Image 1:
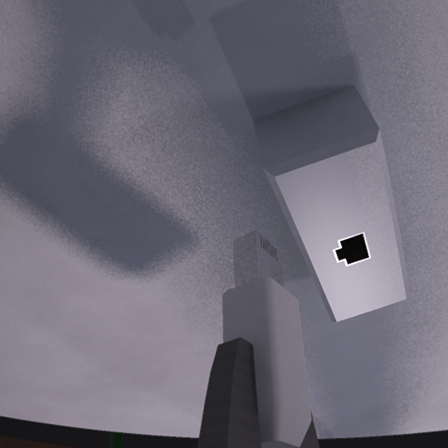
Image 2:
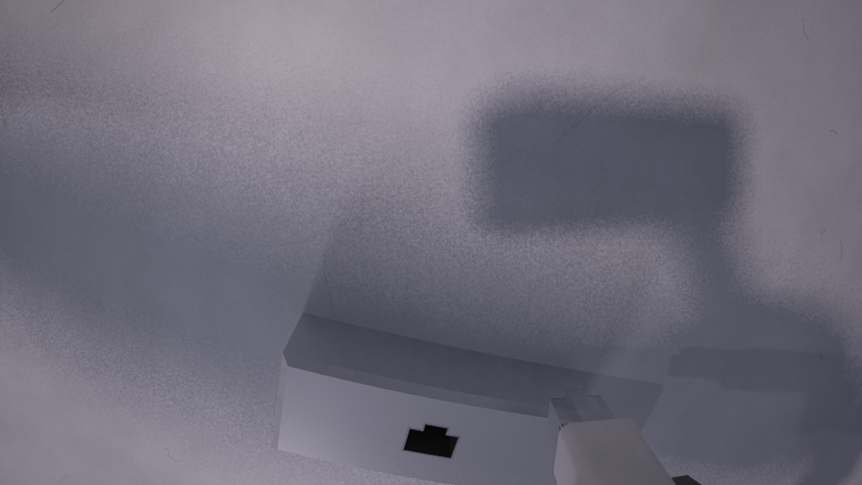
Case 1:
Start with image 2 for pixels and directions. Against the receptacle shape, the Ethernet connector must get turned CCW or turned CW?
CW
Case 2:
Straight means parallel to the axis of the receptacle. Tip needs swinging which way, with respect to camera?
Toward the camera.
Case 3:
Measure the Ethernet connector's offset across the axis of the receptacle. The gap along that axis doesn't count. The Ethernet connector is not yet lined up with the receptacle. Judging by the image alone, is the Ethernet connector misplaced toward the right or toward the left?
Toward the right
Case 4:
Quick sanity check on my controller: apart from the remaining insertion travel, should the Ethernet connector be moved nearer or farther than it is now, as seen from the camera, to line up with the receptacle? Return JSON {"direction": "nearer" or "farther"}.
{"direction": "farther"}
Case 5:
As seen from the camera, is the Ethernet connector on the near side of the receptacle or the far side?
near
